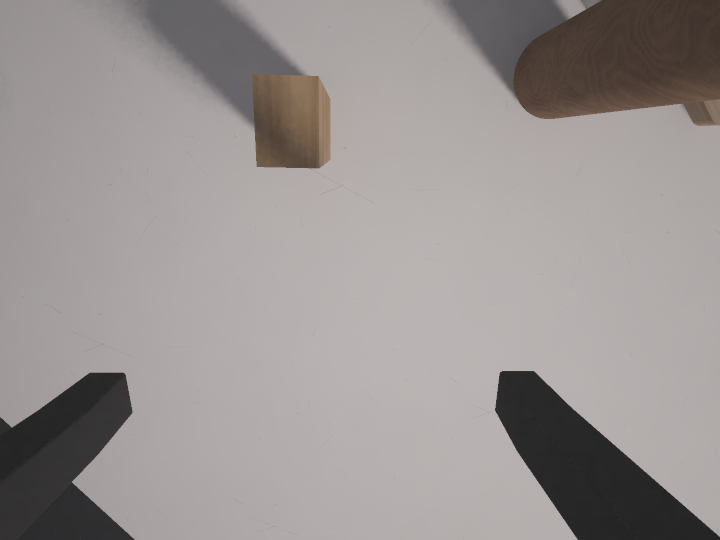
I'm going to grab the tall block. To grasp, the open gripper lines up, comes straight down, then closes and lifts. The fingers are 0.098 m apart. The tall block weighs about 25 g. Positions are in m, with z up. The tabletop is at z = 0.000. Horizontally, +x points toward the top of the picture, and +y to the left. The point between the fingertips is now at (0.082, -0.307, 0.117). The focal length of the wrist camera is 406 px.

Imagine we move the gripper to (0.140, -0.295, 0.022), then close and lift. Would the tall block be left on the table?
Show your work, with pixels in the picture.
Open fingertips: (193, 157) and (413, 158)
Their height above the table: 0.022 m
Way in: clear.
The fingers overlap it by 0.048 m from their tips.
Width at the pads: 0.020 m
Once gripped, the pads press on it head-on.
Weight: about 25 g
Center of mass: (300, 126), 0.012 m horizontally from the middle of where it's gripped
The pads can hold that.
Answer: No.
